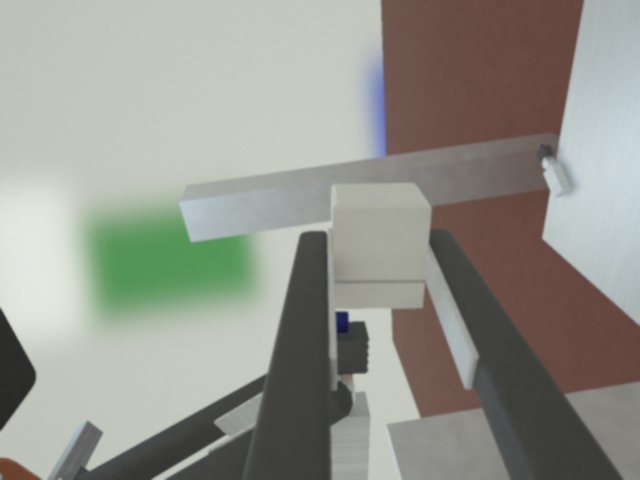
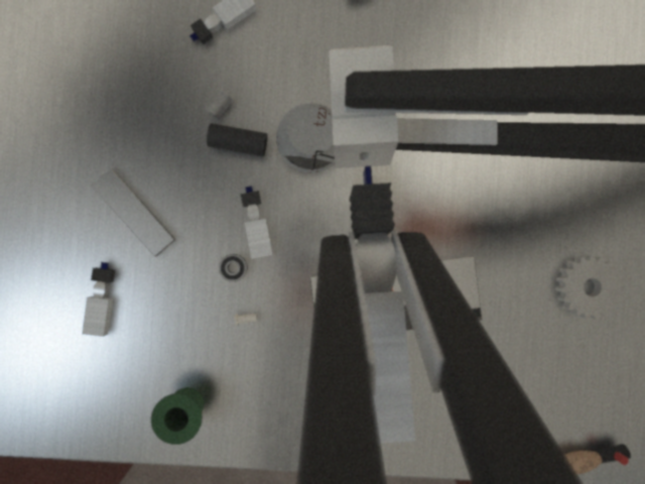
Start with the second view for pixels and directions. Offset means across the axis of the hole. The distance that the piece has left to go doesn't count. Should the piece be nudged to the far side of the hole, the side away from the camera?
Yes
